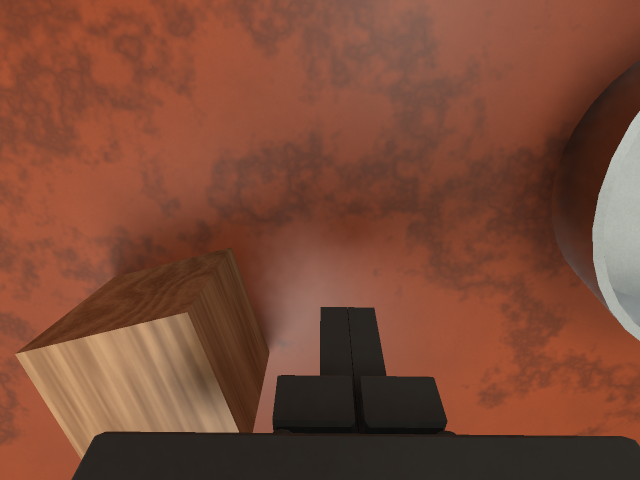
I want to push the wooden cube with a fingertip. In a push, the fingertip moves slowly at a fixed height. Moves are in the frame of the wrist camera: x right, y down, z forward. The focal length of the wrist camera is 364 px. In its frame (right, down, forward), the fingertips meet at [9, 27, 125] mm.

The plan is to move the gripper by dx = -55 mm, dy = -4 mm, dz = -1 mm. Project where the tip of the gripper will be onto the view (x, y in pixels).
[185, 307]

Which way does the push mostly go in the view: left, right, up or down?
left

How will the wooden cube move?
It slides, and turns counterclockwise by about 25° (seen from above).

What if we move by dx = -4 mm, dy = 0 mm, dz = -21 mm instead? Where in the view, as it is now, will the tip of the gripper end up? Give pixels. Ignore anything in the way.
[336, 333]

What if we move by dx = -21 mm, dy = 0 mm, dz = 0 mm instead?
[284, 317]

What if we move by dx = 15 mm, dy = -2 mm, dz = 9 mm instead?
[386, 306]

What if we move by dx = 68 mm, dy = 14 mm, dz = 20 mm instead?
[512, 342]
